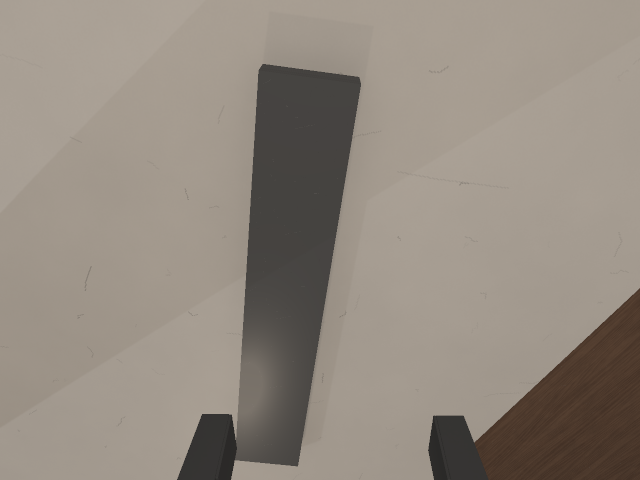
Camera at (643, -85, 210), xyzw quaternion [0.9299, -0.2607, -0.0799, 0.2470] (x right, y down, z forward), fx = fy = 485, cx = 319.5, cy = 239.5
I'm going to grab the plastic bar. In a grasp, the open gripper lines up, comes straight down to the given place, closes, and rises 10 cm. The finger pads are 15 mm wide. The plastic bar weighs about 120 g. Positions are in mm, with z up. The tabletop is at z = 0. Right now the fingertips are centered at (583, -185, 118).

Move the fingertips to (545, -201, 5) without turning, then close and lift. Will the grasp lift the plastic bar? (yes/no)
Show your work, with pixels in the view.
Open fingertips: (231, 291) and (338, 291)
Their height above the table: 5 mm
Way in: clear.
The fingers overlap it by 9 mm from their tips.
Width at the pads: 42 mm
Once gripped, the pads press on it about 5° from head-on.
Weight: about 120 g
Center of mass: (284, 308), 10 mm horizontally from the middle of where it's gripped
The pads can hold that.
Answer: yes

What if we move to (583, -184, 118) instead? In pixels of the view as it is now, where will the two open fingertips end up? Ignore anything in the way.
(232, 429) and (428, 430)

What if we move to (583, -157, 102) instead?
(186, 329) and (378, 329)
